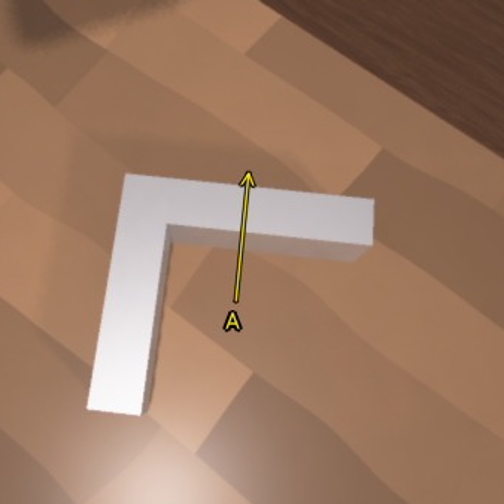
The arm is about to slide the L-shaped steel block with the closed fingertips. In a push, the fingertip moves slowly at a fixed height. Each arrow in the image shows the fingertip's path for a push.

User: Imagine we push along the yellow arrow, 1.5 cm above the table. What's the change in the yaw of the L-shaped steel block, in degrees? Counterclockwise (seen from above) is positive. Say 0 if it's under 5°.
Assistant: 26
